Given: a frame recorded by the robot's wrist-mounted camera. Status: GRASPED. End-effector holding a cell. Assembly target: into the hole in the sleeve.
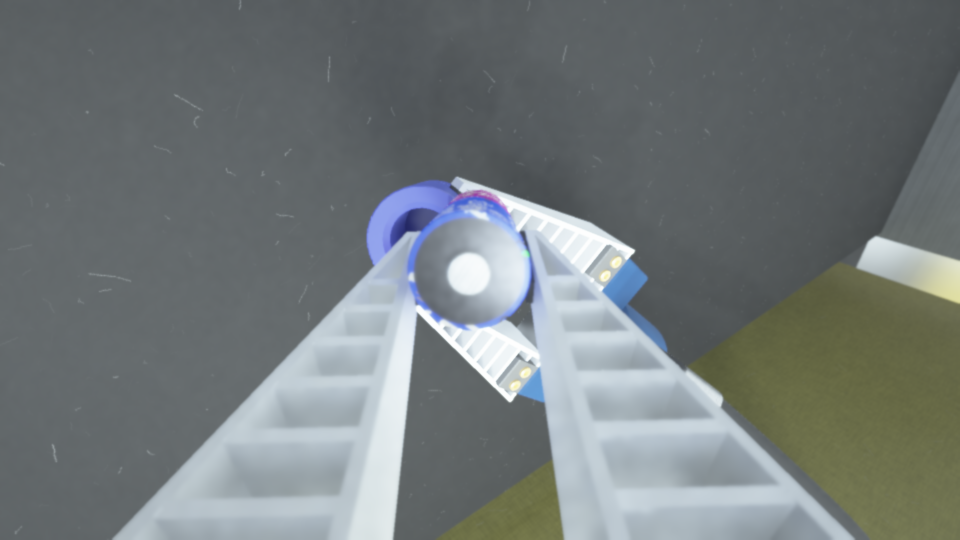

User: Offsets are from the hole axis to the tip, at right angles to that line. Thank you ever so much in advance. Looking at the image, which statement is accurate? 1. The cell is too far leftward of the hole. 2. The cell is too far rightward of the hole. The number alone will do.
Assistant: 2
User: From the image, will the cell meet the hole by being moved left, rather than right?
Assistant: Yes
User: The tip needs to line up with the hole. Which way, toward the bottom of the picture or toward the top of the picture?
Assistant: Down
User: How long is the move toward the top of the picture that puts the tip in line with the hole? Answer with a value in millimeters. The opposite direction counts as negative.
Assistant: -6
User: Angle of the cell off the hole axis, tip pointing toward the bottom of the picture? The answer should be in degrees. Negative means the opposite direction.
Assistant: 0
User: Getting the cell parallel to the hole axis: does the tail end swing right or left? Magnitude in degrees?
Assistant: Right, 1°
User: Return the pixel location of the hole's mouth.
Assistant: x=421, y=241
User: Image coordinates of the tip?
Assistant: x=477, y=222
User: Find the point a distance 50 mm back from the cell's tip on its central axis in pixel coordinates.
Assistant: x=472, y=251
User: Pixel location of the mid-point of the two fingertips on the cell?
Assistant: x=473, y=241
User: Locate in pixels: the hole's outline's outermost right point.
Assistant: x=454, y=241
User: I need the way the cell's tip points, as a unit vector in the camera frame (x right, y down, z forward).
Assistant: [0.02, -0.22, 0.98]
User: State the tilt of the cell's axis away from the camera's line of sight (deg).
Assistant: 7°
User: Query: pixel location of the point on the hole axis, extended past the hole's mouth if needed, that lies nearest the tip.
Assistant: x=420, y=242
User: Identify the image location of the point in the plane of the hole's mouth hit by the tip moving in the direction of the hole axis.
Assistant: x=477, y=221
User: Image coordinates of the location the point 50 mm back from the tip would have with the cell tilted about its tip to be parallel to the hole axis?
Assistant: x=477, y=251
